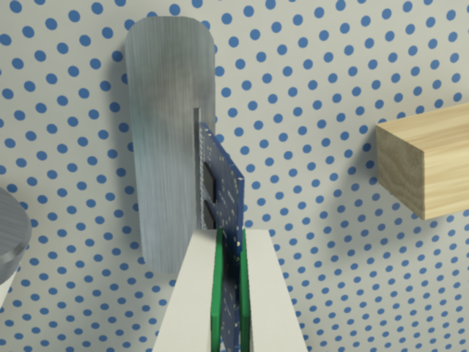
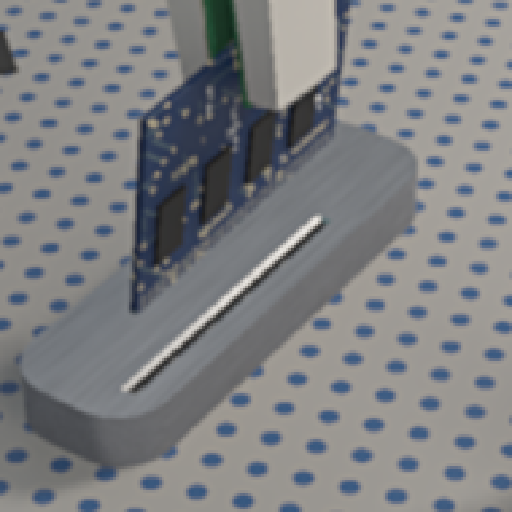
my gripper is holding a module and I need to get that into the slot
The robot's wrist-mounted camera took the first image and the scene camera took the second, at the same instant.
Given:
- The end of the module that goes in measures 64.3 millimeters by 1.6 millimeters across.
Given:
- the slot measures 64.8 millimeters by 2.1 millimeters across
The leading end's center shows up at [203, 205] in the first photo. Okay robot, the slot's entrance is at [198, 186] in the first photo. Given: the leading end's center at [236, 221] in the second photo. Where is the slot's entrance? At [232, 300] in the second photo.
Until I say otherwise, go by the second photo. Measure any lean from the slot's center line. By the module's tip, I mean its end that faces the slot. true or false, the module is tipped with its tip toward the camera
false
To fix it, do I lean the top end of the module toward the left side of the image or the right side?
Left side
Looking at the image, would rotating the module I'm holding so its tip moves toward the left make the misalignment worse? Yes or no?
Yes
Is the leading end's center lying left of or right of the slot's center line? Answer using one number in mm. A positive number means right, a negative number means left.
1.3
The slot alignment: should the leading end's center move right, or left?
left
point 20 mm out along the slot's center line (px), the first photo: [200, 208]
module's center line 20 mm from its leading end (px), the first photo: [215, 234]
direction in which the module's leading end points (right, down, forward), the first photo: [-0.27, -0.40, 0.87]
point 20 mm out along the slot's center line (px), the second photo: [229, 218]
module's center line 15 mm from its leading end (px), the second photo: [241, 162]
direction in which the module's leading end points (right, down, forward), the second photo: [-0.09, 0.72, 0.69]
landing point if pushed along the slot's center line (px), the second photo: [238, 300]
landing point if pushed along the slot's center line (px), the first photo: [200, 185]
